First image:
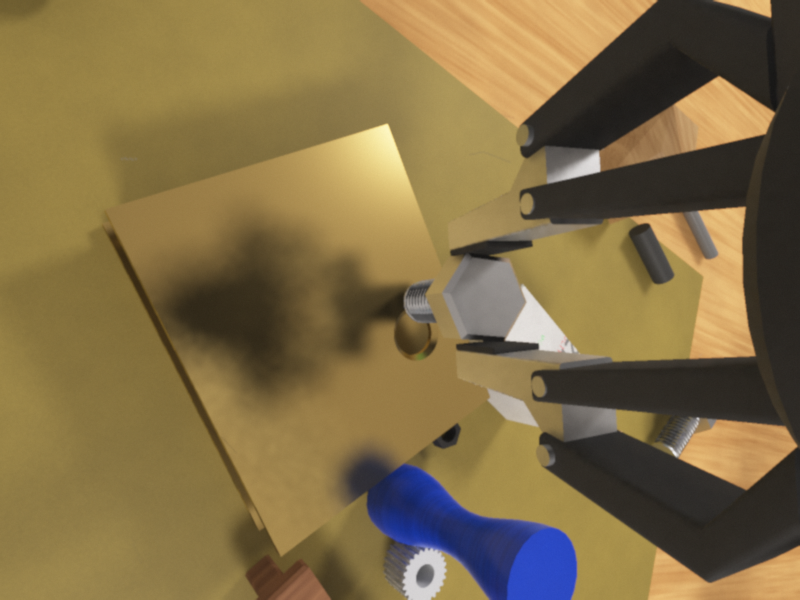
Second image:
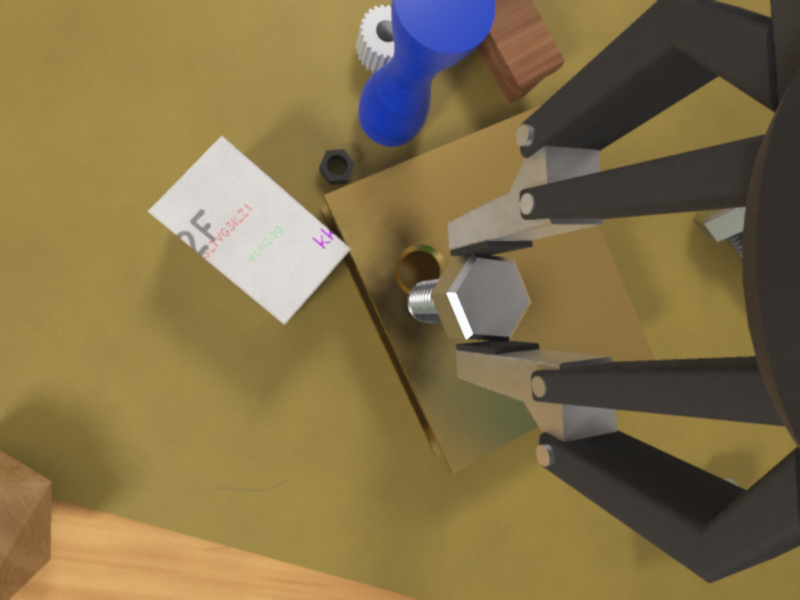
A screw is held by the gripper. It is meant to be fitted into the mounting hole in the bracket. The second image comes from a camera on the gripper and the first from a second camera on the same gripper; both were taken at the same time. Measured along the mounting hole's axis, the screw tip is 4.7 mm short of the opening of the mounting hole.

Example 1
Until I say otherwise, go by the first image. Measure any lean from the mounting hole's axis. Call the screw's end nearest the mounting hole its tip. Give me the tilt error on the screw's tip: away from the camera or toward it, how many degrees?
Away from the camera, 10.3°
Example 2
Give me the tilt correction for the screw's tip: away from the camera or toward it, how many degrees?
Toward the camera, 10.3°
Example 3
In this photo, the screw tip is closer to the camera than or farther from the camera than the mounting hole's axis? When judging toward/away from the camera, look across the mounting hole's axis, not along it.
closer
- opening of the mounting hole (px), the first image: (416, 333)
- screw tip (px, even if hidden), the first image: (422, 301)
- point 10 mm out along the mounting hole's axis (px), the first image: (432, 334)
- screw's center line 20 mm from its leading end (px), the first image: (447, 300)
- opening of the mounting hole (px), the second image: (421, 271)
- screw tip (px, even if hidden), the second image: (426, 301)
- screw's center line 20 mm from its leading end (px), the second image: (451, 300)
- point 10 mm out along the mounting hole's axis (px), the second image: (428, 268)
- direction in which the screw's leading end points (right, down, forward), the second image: [-0.38, 0.03, 0.93]
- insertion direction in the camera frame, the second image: [-0.21, 0.02, 0.98]
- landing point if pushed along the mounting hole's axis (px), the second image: (423, 302)
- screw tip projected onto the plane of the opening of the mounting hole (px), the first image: (415, 302)
